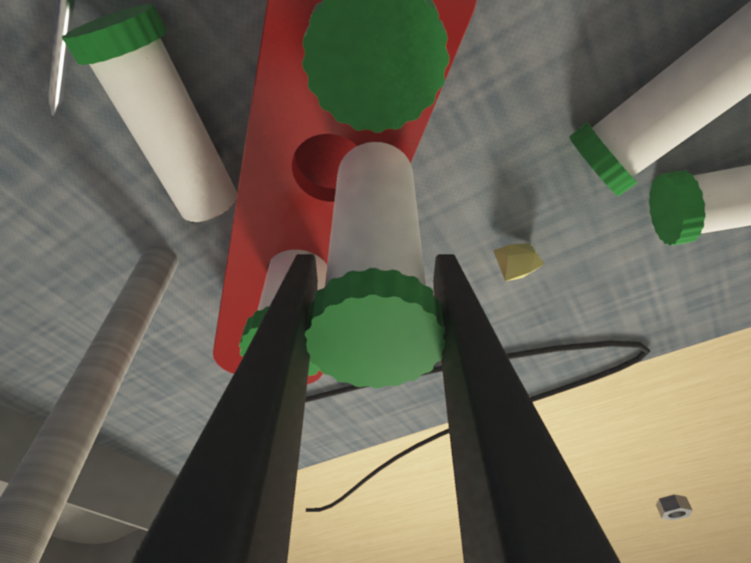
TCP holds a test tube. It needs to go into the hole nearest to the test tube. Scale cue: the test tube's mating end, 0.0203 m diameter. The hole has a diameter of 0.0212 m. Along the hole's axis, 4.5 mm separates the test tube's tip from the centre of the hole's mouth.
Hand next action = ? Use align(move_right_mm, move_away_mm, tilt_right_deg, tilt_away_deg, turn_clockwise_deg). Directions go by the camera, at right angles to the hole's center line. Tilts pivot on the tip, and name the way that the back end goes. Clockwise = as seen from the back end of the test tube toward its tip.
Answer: align(-12.7, 2.0, 0, 0, 0)
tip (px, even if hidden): (375, 175)
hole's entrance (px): (329, 169)
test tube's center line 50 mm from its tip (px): (375, 305)
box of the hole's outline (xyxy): [291, 133, 367, 201]
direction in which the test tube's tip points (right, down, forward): [0.00, -0.67, 0.74]
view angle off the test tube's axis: 30°
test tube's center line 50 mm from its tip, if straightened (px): (375, 305)
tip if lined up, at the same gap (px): (328, 177)
